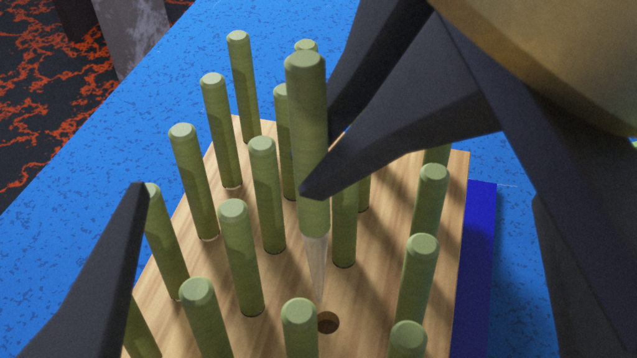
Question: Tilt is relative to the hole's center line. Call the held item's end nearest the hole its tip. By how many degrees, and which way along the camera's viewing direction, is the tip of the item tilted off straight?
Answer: 3° toward the camera
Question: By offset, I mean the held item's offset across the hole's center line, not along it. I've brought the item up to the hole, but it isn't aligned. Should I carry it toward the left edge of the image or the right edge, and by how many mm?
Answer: The right edge, 2.0 mm
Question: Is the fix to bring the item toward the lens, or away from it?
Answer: Away from the lens, 1.4 mm.
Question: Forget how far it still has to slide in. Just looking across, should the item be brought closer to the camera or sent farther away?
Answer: farther away
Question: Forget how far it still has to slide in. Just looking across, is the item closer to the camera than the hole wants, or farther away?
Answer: closer
